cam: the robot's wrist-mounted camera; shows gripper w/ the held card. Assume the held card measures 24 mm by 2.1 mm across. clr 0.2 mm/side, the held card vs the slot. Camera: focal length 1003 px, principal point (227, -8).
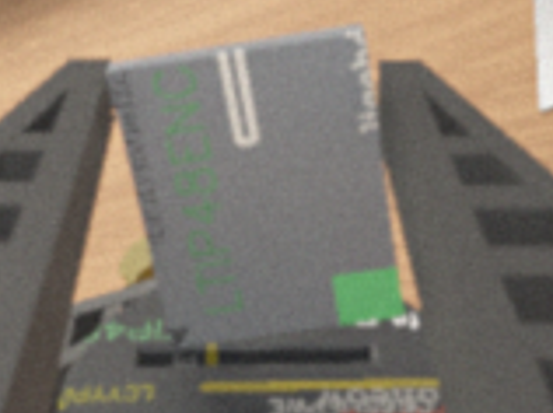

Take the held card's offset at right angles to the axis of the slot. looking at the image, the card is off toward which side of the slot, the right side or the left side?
the right side
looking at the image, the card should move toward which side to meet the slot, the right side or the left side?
the left side
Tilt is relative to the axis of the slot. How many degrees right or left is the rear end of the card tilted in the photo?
8° left.
